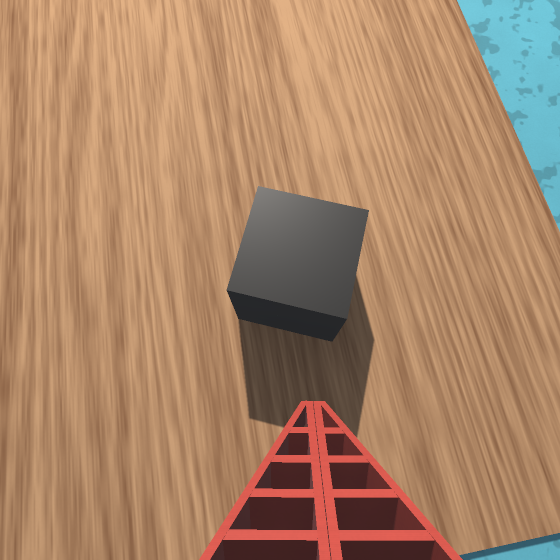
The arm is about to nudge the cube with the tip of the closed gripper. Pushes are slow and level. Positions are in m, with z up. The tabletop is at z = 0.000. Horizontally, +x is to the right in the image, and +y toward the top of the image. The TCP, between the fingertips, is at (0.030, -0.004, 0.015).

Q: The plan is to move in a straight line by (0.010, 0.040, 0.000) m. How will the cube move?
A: It slides, and turns counterclockwise by about 25° (seen from above).

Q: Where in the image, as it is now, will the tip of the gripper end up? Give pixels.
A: (337, 297)

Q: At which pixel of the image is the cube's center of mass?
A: (297, 269)

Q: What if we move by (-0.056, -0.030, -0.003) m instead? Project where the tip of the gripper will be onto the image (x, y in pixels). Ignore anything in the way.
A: (140, 507)
